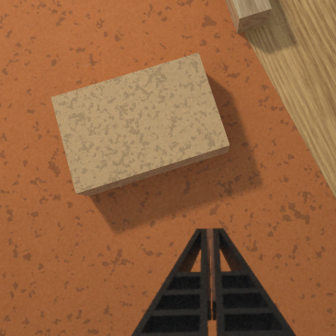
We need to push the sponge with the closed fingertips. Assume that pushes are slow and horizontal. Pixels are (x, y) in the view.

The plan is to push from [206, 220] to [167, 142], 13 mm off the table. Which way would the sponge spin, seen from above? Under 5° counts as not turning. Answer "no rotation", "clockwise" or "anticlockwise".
anticlockwise
